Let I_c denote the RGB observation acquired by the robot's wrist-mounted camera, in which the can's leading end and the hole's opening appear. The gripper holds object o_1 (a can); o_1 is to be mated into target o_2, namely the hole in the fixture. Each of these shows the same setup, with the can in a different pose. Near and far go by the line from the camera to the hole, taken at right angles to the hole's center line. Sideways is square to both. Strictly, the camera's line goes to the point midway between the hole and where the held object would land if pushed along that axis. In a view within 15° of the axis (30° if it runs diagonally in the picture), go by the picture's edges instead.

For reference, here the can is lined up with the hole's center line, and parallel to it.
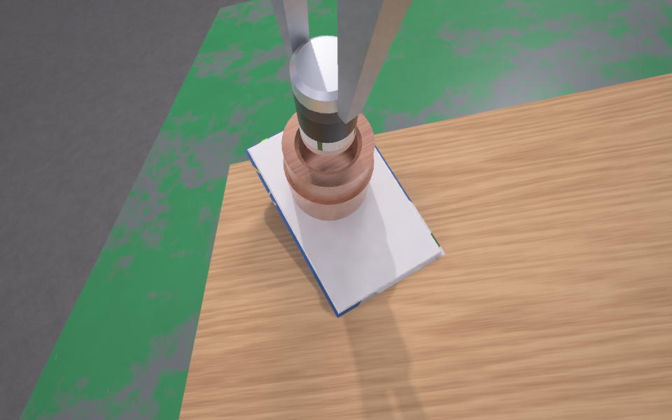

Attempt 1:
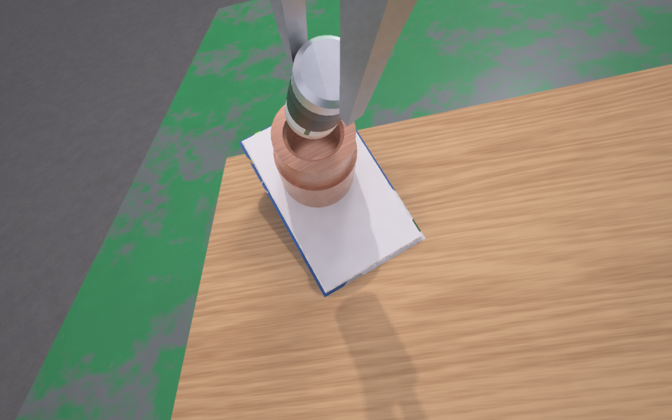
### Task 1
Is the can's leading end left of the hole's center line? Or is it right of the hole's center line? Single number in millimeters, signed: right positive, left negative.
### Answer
0.2
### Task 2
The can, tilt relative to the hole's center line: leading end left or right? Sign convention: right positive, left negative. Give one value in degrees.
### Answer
-9
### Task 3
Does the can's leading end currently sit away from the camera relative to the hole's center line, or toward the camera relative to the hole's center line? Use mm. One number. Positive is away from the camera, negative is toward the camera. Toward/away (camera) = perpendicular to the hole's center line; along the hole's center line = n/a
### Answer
-3.4
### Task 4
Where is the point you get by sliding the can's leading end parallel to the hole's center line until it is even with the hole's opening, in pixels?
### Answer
[314, 138]

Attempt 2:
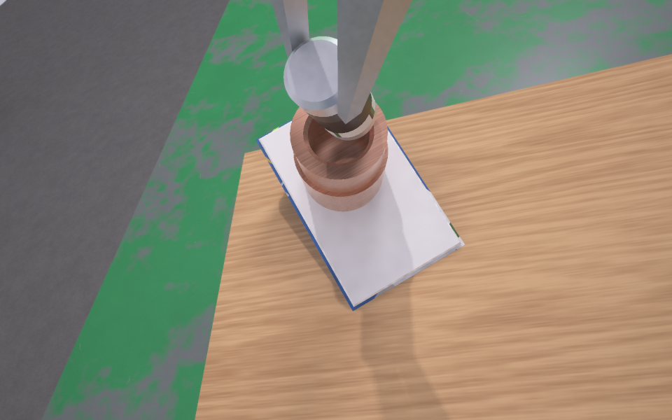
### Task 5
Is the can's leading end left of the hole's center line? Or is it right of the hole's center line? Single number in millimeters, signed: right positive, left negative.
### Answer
5.6
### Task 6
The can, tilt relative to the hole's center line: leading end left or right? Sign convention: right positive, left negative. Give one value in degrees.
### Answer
12
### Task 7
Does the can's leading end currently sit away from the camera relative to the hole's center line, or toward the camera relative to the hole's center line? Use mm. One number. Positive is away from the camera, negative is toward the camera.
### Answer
6.3
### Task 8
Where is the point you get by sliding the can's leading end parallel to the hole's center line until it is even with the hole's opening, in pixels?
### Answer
[350, 117]

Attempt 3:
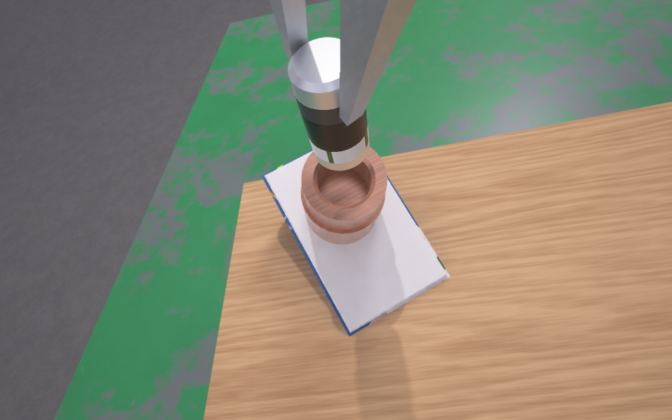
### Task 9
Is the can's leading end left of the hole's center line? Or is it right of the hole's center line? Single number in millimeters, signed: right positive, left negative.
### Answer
-2.1
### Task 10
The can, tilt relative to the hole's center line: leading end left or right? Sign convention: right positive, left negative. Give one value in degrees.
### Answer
9
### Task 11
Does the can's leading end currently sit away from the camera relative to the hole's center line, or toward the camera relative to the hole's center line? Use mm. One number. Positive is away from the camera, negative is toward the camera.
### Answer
2.5
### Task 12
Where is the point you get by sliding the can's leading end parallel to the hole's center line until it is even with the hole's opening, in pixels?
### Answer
[340, 173]

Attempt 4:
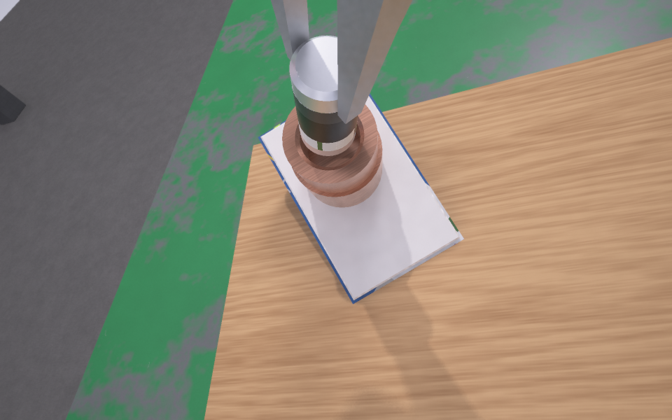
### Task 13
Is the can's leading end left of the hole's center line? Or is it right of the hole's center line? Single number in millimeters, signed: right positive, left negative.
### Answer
0.2
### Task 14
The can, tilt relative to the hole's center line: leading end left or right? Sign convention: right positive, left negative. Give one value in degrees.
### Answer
-9
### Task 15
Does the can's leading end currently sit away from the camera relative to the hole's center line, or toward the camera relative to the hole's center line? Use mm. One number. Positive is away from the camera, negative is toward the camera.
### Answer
0.1
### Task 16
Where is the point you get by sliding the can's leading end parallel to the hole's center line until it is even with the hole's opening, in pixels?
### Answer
[329, 135]

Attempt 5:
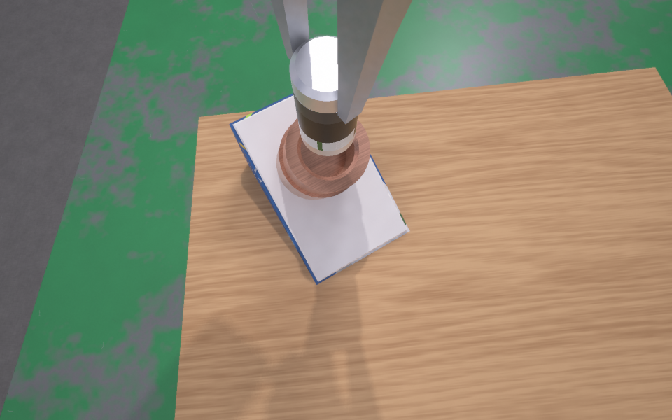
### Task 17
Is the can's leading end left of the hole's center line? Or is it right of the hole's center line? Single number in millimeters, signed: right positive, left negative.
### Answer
-4.5
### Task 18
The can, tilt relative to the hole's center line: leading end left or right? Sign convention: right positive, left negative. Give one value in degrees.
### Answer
10
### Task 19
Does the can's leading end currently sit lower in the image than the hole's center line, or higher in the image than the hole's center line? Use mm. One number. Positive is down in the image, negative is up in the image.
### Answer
-3.2
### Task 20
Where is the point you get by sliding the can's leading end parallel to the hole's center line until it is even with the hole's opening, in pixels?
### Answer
[319, 142]

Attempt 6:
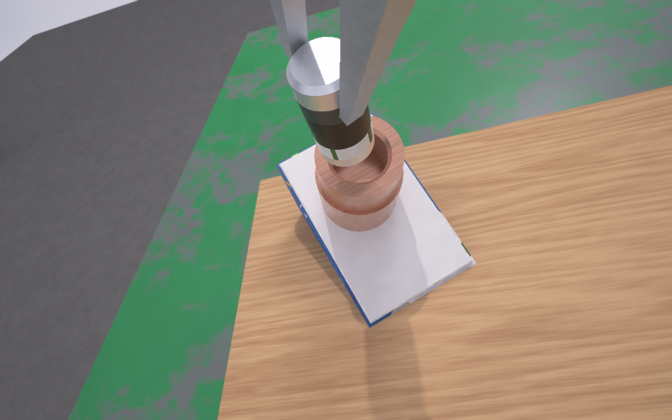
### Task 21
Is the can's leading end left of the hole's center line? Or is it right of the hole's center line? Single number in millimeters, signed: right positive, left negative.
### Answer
-5.2
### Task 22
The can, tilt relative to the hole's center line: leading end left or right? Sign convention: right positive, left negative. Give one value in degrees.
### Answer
9
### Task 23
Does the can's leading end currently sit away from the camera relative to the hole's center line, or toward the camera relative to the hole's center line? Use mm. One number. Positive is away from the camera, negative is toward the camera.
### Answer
-4.3
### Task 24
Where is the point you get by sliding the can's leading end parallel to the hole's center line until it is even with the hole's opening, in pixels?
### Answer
[348, 162]

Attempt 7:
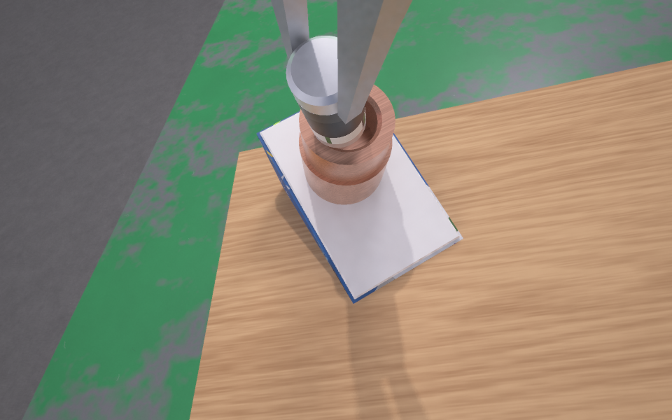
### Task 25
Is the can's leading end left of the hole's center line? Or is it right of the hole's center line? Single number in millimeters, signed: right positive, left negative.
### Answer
-3.4
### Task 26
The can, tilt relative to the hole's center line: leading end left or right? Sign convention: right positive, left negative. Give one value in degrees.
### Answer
7
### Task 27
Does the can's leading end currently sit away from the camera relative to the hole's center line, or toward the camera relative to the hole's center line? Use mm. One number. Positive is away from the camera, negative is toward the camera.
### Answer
-3.6
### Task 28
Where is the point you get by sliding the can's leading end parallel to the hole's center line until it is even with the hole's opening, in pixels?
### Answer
[338, 126]
